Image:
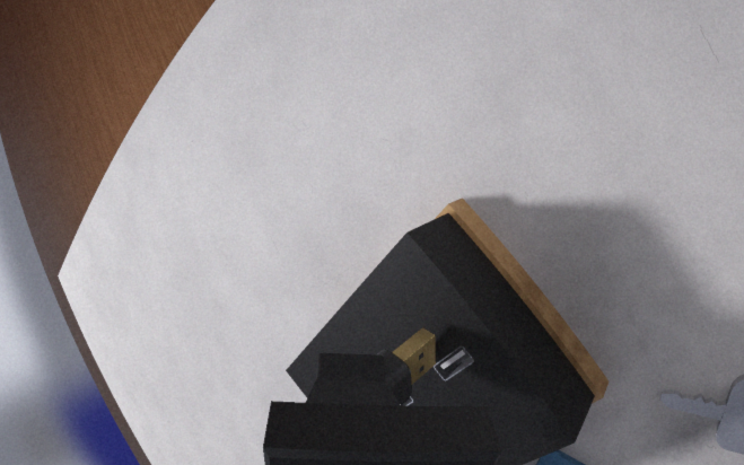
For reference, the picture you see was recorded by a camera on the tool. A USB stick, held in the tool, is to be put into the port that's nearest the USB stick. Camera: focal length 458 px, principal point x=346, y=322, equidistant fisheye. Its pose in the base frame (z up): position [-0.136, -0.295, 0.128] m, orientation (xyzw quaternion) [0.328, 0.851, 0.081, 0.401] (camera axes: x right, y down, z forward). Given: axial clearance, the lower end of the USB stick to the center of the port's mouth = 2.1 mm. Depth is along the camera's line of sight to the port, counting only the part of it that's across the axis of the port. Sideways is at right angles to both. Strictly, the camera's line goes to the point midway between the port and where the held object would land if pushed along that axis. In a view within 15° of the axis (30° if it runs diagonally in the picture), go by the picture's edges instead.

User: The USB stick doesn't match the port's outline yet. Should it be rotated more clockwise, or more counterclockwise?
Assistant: It should be rotated more clockwise.
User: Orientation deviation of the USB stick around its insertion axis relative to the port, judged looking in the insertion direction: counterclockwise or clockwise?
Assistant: counterclockwise
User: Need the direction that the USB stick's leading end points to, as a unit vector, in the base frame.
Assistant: [-0.34, 0.00, -0.94]
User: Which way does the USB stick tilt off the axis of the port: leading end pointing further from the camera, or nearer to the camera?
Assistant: Nearer
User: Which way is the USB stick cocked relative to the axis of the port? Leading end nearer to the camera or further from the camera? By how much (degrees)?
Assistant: Nearer, 20°
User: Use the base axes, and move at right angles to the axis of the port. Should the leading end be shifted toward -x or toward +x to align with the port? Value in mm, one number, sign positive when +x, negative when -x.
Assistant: -1
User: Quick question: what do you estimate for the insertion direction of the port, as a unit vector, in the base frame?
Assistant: [0.00, 0.00, -1.00]
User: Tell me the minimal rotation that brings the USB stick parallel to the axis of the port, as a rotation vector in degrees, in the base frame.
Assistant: [0, -20, 0]
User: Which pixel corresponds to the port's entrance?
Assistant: x=453, y=363
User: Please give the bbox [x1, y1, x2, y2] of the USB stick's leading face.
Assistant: [423, 326, 436, 364]
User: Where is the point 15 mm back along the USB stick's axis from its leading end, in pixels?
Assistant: x=390, y=378
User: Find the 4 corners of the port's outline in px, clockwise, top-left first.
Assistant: x=434, y=366, x=462, y=346, x=473, y=360, x=444, y=380
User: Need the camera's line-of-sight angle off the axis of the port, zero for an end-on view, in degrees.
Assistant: 41°
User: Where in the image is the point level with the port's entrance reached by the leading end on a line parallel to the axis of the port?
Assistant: x=433, y=342
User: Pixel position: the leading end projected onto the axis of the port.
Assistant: x=449, y=367
